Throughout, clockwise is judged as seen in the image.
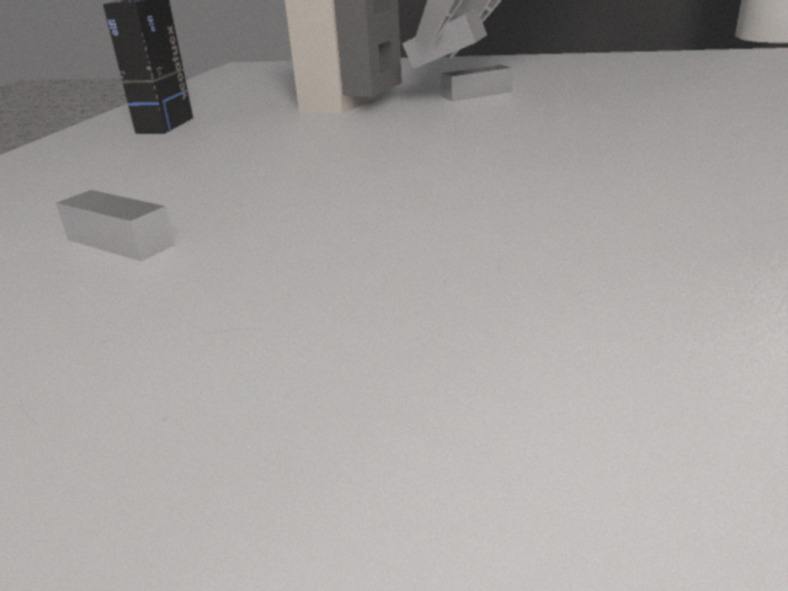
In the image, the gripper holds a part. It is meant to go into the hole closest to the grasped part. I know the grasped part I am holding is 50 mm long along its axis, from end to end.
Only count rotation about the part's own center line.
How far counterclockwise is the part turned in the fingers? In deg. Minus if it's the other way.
28.3
